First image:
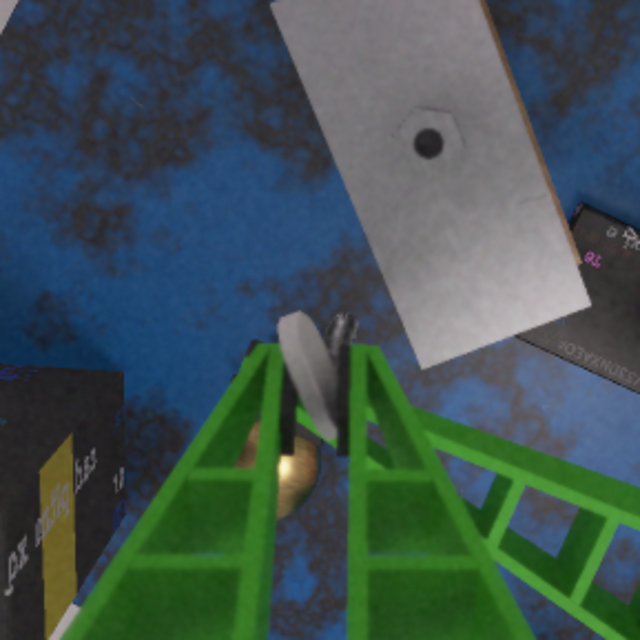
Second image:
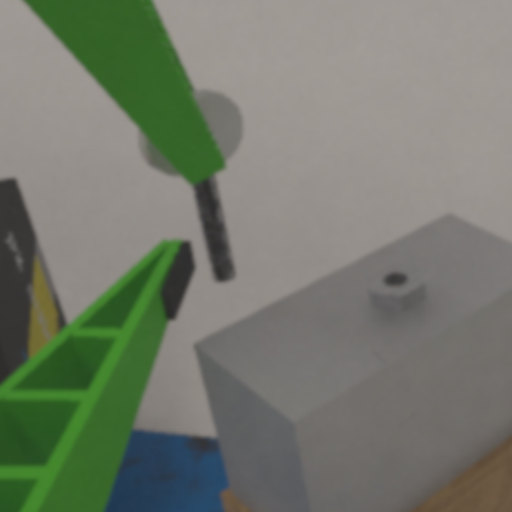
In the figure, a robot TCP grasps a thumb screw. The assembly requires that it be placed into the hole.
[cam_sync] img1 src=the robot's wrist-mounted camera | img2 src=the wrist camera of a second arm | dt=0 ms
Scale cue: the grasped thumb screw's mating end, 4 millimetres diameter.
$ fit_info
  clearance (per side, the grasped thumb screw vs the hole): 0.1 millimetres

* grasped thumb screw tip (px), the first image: (345, 325)
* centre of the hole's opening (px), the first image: (428, 143)
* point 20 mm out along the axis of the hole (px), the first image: (426, 162)
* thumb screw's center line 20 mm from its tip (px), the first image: (322, 363)
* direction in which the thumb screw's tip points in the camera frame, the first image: [0.09, -0.31, 0.95]
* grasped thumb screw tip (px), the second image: (224, 277)
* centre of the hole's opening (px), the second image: (395, 279)
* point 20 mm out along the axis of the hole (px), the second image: (385, 171)
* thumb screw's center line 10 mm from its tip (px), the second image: (212, 223)
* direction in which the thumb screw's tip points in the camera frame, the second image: [0.04, 0.86, 0.51]
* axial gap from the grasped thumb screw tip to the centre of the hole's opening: 0.7 mm
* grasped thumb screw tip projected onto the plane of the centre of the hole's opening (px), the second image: (225, 280)
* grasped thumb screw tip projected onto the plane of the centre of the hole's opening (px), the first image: (345, 324)
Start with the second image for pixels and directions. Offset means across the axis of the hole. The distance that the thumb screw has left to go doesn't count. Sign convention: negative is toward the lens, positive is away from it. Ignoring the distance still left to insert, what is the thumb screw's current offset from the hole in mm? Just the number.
7.2
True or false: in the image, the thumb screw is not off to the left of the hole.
False
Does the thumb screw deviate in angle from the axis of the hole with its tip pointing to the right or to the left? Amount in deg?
0°
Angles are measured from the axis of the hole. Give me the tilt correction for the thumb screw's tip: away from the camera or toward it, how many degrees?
Away from the camera, 4°
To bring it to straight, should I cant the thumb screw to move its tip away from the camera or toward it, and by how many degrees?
Tip away from the camera, 4°
